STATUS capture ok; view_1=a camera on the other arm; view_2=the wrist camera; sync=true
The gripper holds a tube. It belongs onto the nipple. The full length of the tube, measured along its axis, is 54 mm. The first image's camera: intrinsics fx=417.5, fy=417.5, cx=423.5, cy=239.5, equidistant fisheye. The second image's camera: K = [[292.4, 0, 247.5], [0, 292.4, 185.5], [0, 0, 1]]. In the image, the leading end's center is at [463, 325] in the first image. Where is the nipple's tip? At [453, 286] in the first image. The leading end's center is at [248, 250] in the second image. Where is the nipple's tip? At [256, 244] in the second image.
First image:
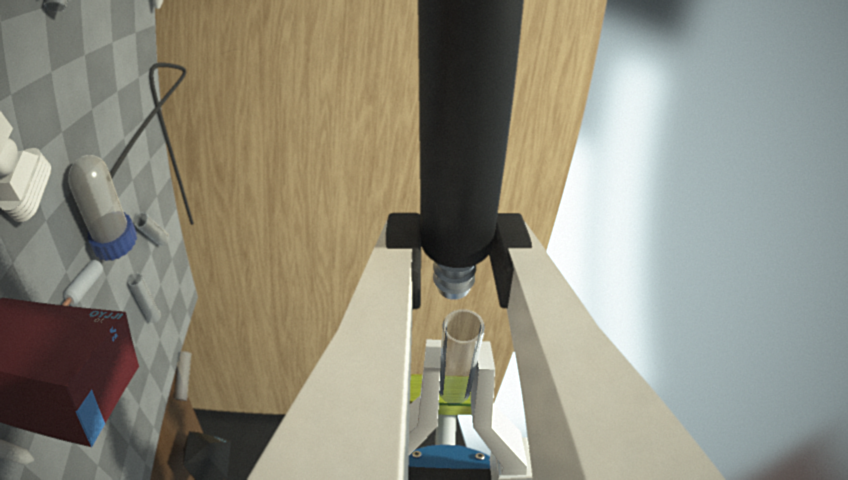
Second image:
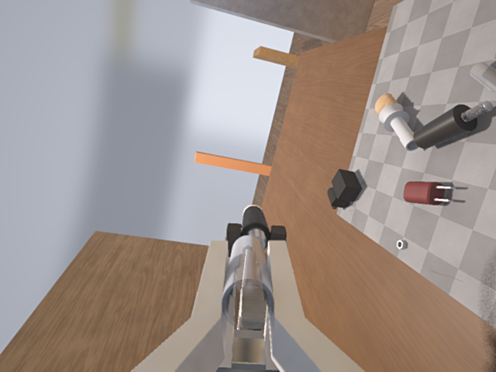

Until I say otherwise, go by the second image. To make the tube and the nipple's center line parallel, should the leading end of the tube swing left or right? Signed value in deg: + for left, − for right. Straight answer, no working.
0
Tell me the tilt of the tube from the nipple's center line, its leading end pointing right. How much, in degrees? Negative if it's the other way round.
0
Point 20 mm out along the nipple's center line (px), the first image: [450, 324]
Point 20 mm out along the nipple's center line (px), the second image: [258, 255]
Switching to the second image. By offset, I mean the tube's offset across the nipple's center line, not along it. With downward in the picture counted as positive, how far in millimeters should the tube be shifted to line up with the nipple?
+3.9 mm
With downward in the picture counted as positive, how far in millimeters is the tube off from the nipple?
-3.9 mm
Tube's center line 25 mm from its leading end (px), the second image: [248, 269]
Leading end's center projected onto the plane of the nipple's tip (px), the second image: [248, 237]
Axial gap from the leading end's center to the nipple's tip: 26.5 mm
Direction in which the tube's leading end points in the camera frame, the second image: [0.00, -0.05, 1.00]
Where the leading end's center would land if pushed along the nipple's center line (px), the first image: [469, 276]
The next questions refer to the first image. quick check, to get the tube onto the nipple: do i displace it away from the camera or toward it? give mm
toward the camera, 4.3 mm
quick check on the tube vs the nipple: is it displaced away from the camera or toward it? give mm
away from the camera, 4.3 mm
